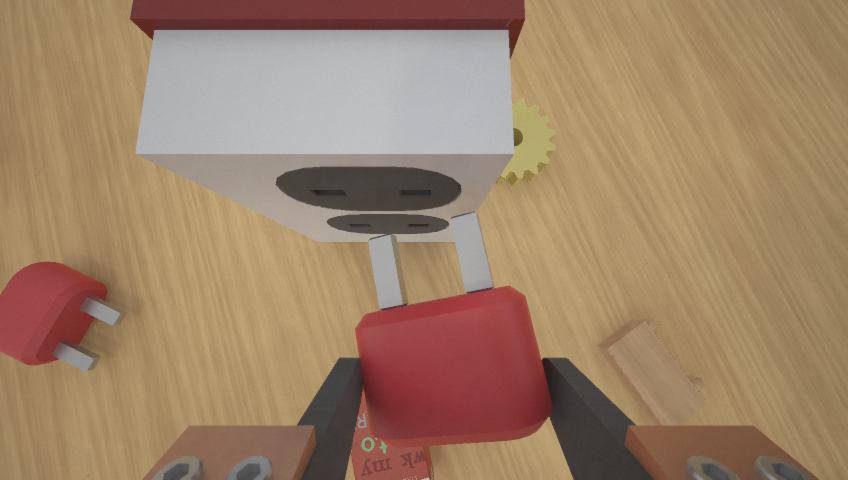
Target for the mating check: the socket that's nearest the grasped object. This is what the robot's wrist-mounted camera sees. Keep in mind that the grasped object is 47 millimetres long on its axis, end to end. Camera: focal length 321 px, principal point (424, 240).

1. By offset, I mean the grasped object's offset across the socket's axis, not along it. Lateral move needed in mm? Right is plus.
-12.4 mm
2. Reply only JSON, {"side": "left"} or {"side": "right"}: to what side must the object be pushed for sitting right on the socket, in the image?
{"side": "left"}
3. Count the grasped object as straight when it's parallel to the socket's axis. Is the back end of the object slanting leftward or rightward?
It slants rightward.
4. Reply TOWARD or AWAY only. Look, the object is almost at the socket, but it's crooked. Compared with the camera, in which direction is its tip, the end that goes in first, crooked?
AWAY
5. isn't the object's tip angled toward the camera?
no
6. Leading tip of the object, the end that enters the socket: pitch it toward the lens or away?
Toward the lens
